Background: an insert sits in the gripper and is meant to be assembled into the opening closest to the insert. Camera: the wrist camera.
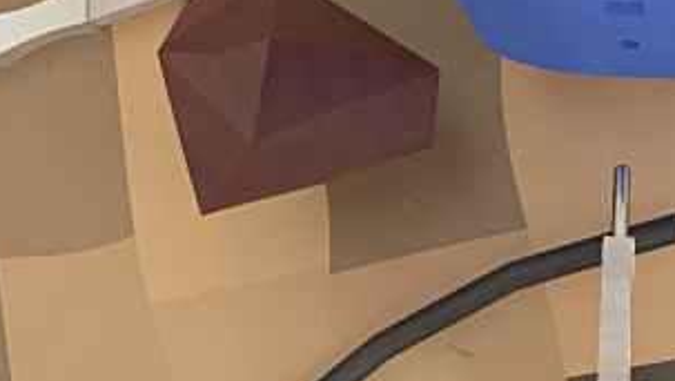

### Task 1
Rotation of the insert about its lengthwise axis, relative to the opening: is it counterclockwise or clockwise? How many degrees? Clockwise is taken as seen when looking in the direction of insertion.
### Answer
Hard to tell from this view: probably between 9° clockwise and 26° counterclockwise. I'd look again from closer, or from another side.
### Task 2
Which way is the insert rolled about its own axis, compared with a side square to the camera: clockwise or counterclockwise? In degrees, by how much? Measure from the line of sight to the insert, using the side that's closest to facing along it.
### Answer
Unclear from this view: somewhere between 5° clockwise and 29° counterclockwise. I'd look again from closer, or from another side.
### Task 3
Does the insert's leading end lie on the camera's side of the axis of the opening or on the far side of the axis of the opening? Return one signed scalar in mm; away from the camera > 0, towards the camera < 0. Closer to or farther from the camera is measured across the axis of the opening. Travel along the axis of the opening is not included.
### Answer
-0.1
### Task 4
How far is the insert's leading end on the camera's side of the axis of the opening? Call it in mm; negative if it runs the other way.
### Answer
0.1
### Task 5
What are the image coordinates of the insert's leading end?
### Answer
[622, 166]
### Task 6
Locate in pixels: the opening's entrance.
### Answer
[628, 45]
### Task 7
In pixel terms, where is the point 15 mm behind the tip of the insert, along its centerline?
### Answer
[618, 269]
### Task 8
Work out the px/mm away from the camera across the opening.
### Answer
2.0
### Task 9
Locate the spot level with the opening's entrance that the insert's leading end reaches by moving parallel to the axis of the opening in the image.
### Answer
[628, 45]
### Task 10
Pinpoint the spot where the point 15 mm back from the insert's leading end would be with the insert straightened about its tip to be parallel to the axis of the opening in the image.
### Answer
[617, 269]
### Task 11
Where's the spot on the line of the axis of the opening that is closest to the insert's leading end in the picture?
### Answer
[622, 166]
